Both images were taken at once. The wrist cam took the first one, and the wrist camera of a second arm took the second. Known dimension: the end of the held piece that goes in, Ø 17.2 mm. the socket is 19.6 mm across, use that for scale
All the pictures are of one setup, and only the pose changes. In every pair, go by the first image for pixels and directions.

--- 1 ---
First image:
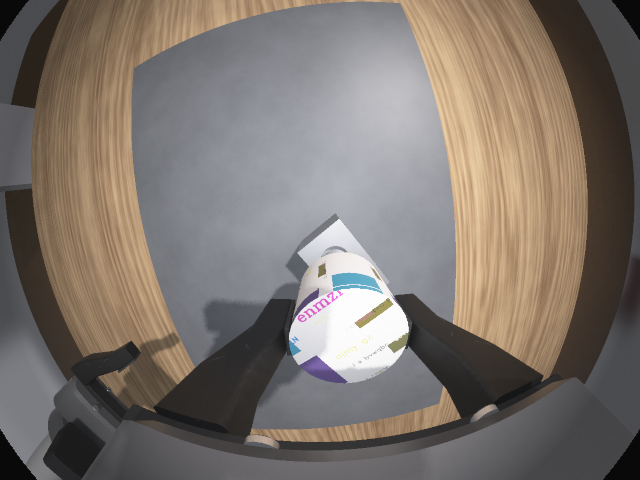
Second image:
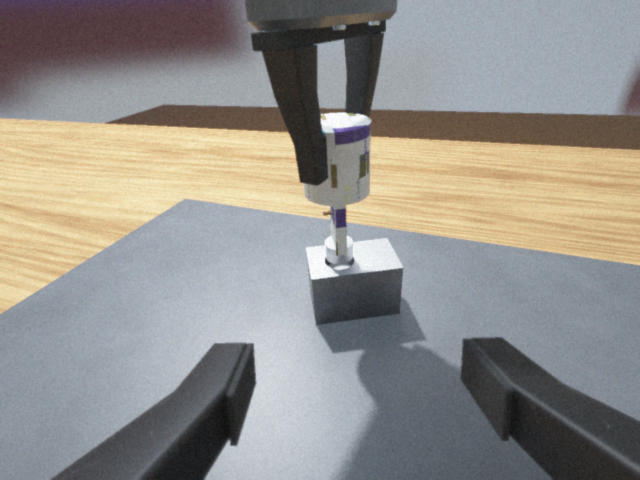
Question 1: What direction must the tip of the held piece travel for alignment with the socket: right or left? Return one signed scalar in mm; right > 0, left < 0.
0.2

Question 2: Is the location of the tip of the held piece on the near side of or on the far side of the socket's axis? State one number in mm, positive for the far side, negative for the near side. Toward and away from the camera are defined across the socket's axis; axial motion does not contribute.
0.1

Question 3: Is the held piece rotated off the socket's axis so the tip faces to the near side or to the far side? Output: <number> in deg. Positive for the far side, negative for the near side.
0

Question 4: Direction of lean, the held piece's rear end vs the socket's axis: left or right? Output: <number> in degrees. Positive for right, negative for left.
0
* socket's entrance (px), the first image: (335, 260)
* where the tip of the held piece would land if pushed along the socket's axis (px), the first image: (335, 260)
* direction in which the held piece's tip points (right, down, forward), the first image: [0.01, -0.19, 0.98]

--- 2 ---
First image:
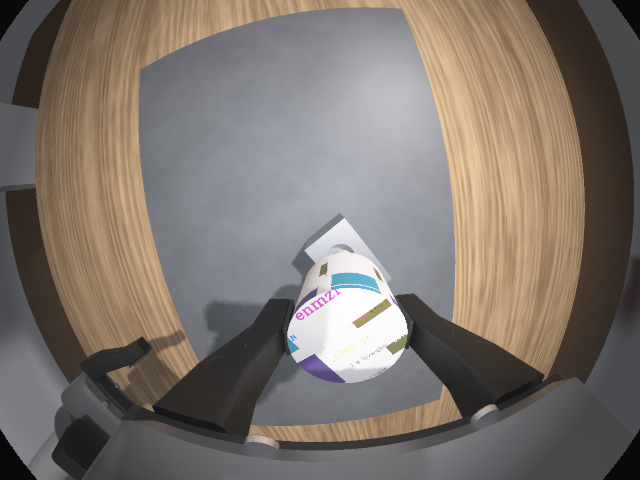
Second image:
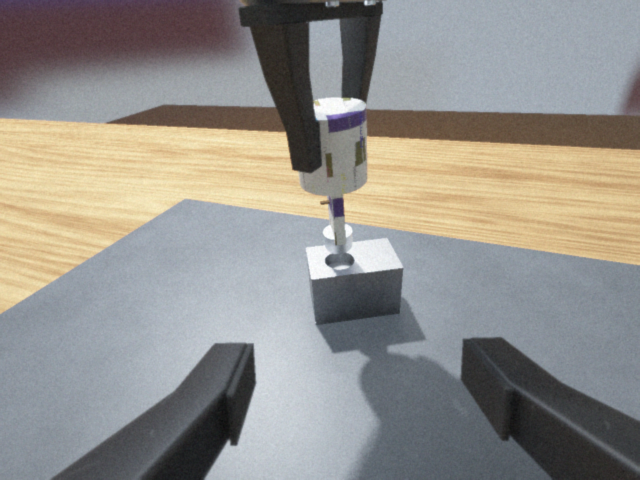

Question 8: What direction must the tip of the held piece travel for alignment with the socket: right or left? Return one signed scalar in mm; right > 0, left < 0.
0.1

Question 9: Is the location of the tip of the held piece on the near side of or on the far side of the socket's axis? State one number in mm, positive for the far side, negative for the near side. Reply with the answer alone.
0.0

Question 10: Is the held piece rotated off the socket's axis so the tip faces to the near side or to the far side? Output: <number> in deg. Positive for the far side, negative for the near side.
1

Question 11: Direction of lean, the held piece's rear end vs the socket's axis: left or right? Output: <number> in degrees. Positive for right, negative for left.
-3
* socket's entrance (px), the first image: (340, 257)
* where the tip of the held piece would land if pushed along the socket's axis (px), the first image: (340, 257)
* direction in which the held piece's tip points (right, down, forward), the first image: [0.07, -0.18, 0.98]
